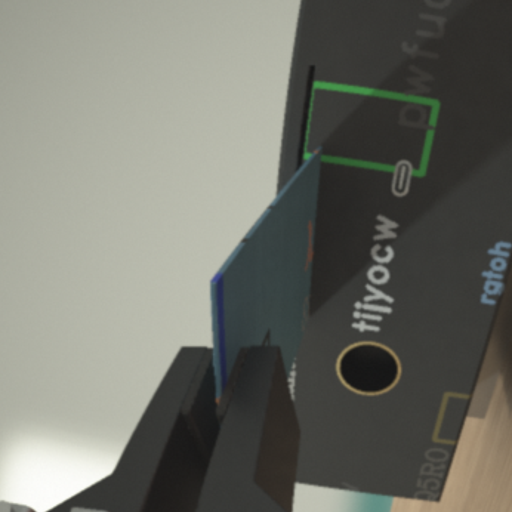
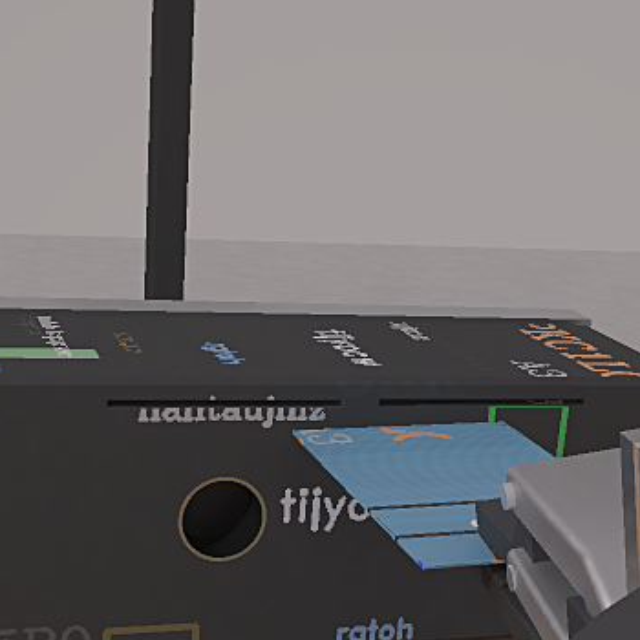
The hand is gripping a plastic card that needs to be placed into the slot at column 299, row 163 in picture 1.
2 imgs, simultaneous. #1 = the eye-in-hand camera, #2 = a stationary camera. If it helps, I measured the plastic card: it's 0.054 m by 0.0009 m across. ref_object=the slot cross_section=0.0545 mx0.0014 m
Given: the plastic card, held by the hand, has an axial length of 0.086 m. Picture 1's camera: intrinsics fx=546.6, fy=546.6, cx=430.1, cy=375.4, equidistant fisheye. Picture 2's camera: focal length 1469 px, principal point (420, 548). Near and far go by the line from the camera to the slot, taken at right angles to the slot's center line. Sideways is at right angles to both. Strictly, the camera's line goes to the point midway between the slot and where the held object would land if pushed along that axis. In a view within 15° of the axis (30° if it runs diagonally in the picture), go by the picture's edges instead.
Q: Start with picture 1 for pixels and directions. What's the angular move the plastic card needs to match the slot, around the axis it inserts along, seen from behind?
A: 2 degrees clockwise
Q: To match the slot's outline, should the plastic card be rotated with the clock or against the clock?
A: with
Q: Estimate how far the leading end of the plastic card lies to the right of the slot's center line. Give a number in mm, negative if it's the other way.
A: 14.4
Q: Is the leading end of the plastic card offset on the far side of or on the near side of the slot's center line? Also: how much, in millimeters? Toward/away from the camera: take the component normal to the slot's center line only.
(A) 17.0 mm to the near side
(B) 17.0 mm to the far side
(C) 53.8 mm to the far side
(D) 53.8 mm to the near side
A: B
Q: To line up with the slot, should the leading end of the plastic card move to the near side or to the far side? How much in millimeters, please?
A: Near side, 17.0 mm
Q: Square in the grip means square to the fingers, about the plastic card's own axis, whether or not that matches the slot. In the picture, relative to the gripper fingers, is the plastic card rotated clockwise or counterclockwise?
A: It's rotated clockwise.
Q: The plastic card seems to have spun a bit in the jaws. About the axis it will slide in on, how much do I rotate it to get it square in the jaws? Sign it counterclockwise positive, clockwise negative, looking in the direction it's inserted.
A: 10°
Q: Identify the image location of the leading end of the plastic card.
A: (312, 238)
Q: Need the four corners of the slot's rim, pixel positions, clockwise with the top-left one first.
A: (309, 68), (314, 69), (293, 250), (288, 250)
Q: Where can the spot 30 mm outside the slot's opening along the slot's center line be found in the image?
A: (272, 194)
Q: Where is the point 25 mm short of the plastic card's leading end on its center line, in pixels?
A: (295, 274)
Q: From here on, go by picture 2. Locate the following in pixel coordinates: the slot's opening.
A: (484, 402)
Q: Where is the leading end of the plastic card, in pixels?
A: (400, 427)
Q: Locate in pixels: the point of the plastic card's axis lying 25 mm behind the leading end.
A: (438, 459)
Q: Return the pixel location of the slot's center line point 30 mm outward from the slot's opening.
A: (535, 438)
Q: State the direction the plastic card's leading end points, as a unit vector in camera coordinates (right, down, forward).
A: [-0.35, -0.36, 0.86]
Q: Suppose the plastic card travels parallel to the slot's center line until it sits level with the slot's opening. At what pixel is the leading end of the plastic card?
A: (400, 427)
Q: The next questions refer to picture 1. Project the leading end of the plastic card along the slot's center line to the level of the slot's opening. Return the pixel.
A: (312, 237)
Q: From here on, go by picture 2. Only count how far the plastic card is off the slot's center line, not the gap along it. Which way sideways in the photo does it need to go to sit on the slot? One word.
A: right
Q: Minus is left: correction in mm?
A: 21.9 mm
